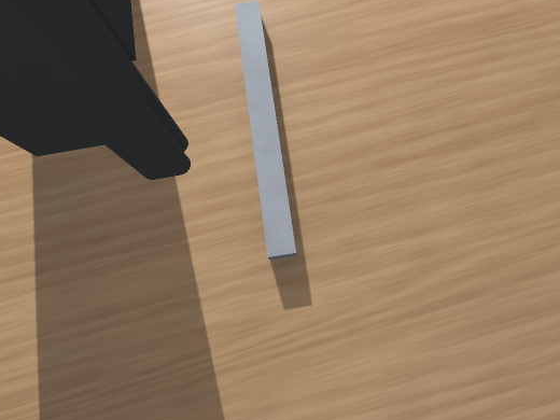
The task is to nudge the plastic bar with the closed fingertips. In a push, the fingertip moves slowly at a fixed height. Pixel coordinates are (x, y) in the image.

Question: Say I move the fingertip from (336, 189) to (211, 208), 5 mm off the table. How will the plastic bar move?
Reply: It slides, and turns clockwise by about 30° (seen from above).
